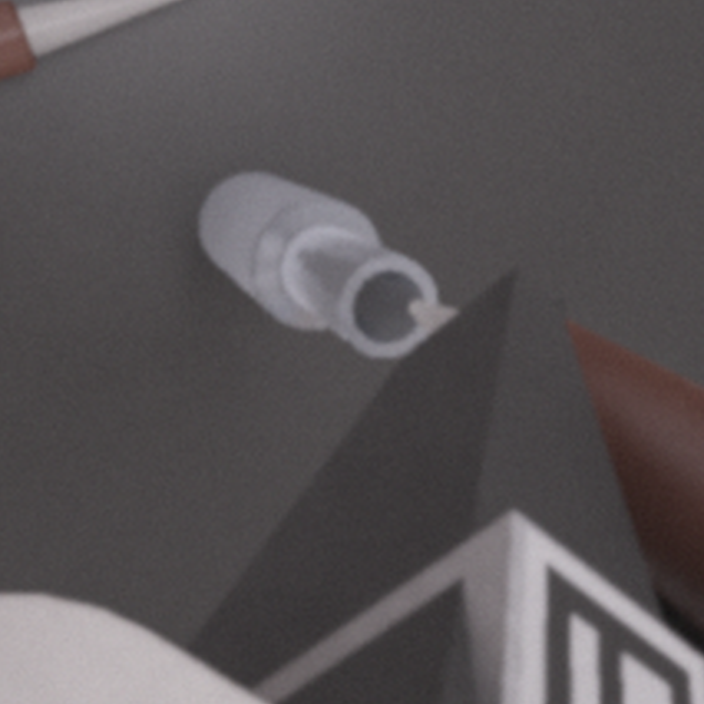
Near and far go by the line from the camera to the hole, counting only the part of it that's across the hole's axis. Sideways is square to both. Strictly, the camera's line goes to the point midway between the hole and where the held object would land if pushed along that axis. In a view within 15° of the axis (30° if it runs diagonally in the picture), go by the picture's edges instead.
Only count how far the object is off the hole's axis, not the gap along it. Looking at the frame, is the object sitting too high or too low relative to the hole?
Too high
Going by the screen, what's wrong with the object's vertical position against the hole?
It's high
